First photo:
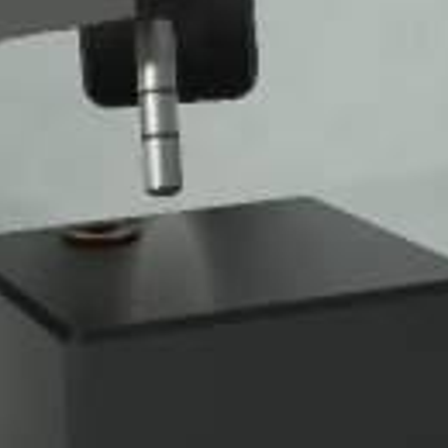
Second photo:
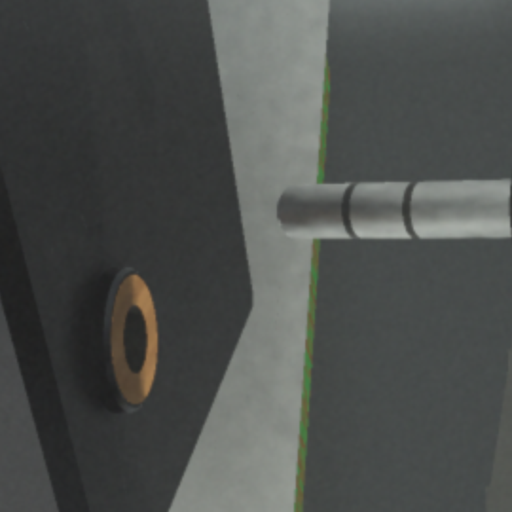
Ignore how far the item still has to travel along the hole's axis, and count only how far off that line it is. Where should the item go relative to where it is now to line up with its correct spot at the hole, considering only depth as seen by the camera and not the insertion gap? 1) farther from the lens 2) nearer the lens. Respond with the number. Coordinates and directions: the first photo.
1
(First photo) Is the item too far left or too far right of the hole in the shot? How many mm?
Right, 11.1 mm
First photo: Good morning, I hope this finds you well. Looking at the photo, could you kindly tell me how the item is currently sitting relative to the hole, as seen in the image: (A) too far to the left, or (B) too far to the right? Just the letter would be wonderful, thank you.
B
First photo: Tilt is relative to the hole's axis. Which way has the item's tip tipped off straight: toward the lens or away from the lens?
Toward the lens, by 20°.
